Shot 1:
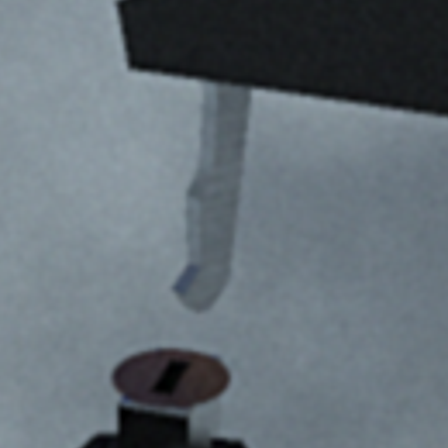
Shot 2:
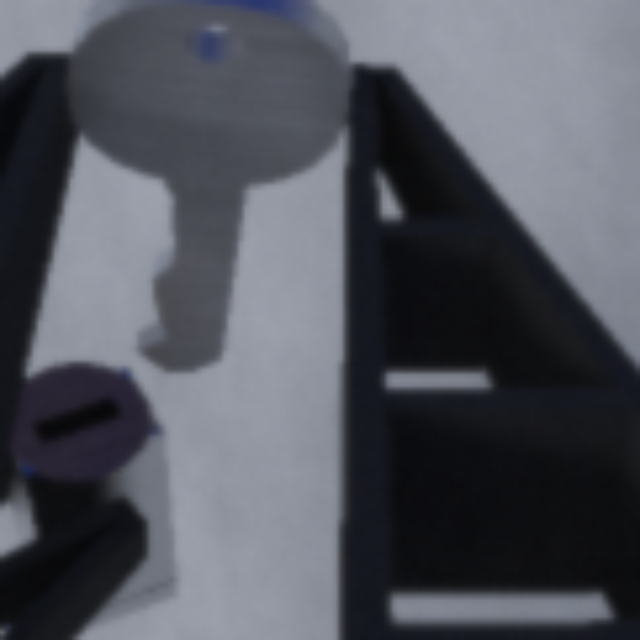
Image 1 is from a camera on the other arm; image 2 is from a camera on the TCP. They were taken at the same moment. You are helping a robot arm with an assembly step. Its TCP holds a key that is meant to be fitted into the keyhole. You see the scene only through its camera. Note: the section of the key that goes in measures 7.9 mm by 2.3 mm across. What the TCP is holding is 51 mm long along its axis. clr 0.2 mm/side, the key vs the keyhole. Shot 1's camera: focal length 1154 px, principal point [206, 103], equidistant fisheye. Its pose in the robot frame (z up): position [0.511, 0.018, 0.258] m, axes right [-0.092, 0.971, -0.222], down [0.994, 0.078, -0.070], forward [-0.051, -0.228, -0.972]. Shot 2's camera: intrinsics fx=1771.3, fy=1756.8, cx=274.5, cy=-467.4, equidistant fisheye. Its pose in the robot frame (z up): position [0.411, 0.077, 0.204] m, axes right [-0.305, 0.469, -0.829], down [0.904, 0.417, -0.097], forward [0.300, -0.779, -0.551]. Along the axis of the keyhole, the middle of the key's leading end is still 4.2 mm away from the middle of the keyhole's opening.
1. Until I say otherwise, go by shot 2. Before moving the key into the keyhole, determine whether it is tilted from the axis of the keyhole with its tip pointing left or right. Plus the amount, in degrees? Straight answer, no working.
Left, 5°
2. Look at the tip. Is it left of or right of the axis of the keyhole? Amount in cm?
Right, 0.98 cm
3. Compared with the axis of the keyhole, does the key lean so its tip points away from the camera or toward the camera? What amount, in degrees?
Away, 3°
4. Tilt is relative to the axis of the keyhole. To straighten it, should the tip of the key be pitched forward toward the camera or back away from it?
The tip should be pitched forward toward the camera.
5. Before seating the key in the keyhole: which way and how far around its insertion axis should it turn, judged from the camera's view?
counterclockwise 29°
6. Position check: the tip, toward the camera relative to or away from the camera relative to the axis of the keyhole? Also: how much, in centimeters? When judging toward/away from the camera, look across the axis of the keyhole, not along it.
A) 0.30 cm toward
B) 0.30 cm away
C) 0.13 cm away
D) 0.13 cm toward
B
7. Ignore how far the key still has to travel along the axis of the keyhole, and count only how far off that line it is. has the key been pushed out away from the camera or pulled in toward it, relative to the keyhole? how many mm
pushed out away from the camera, 3.0 mm
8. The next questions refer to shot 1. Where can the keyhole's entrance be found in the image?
[170, 377]
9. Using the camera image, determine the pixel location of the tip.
[197, 308]
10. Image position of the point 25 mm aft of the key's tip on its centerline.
[219, 111]
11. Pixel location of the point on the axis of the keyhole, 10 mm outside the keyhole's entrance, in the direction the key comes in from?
[170, 300]
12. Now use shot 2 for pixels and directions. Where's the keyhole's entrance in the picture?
[77, 420]
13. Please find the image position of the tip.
[177, 362]
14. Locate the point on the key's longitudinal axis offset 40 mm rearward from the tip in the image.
[208, 90]
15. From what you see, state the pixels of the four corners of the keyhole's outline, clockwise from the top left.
[31, 424], [112, 395], [123, 416], [41, 445]
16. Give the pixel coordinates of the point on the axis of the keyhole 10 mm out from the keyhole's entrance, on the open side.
[69, 361]
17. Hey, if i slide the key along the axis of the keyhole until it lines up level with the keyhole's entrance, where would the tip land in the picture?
[179, 386]
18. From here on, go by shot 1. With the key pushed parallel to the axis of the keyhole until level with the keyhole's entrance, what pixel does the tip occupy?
[197, 337]
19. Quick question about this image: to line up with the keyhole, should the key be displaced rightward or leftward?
It should be displaced leftward.
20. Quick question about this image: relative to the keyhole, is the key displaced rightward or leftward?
It's displaced rightward.
